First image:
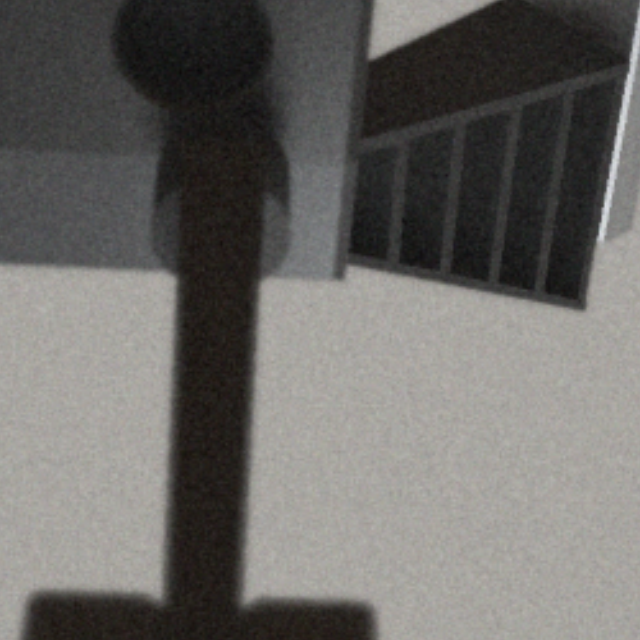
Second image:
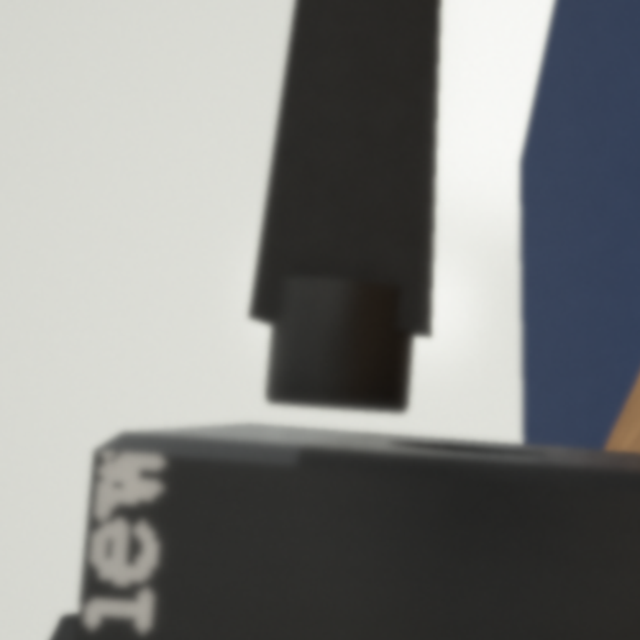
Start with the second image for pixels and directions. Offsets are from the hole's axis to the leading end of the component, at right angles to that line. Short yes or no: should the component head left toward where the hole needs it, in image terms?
No

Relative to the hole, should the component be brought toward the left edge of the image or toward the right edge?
It should be brought toward the right edge.

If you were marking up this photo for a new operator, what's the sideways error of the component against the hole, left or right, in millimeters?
Left, 10.0 mm

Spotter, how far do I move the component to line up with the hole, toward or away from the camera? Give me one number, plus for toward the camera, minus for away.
-1.9 mm
